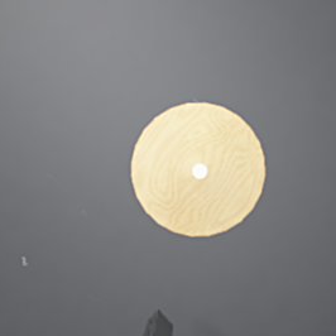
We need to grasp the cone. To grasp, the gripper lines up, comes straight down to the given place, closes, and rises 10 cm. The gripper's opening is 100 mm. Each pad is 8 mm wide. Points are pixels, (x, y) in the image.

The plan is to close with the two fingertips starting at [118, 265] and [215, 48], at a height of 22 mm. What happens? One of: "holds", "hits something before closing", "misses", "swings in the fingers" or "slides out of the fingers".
misses
